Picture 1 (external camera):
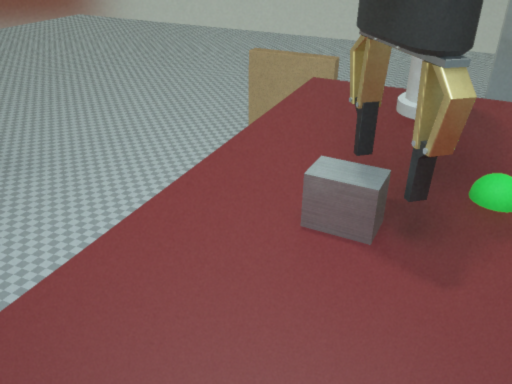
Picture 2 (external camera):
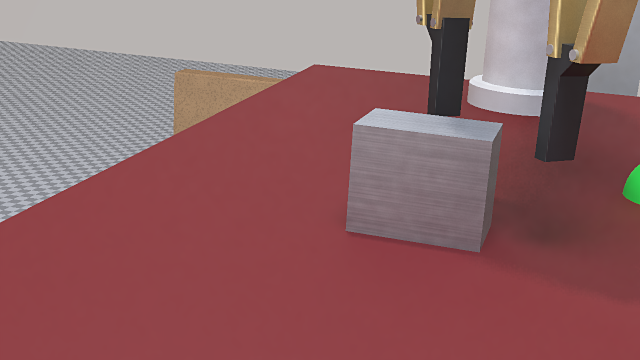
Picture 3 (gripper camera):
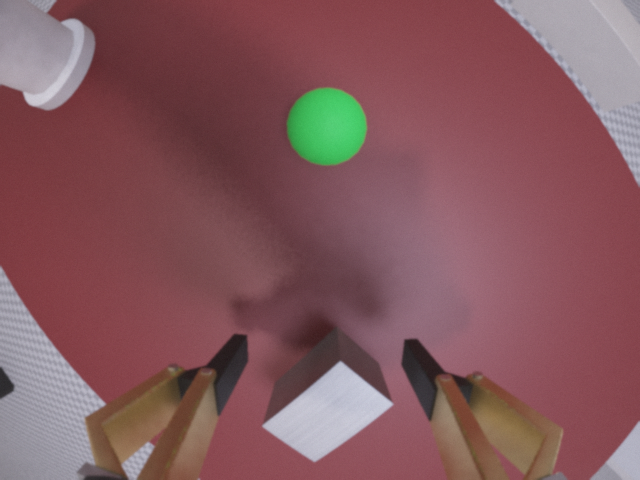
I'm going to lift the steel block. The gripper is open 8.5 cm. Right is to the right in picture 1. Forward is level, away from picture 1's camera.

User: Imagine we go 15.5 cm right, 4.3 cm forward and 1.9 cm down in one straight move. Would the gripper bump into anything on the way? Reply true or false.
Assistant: false
